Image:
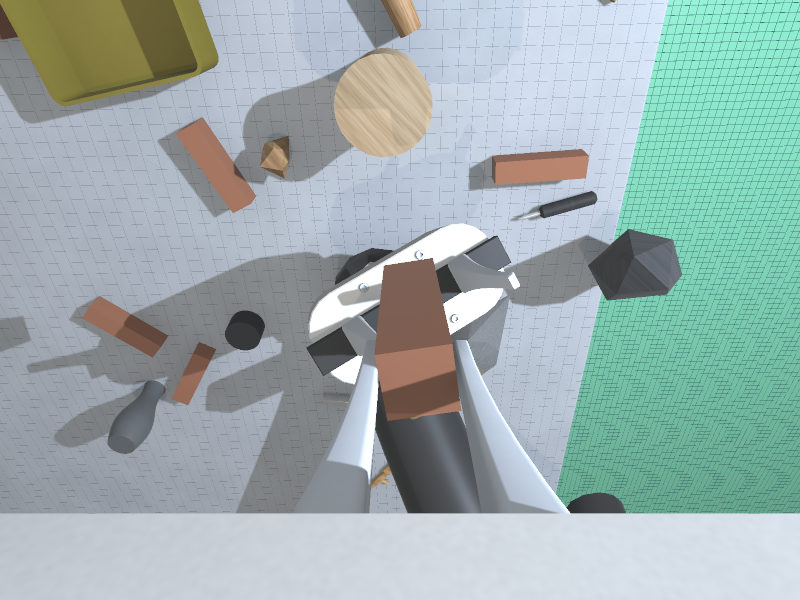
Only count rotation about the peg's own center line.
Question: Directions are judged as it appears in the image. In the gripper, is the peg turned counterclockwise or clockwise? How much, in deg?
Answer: counterclockwise, 9.2°
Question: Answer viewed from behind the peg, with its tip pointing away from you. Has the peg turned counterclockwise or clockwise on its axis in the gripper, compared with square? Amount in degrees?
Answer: counterclockwise, 9.2°
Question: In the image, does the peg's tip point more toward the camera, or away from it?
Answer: away
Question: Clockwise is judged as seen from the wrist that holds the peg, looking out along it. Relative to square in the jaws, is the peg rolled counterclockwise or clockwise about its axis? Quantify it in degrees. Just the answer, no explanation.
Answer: counterclockwise, 9.2°
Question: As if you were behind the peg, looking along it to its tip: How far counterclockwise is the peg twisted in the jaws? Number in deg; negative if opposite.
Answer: +9.2
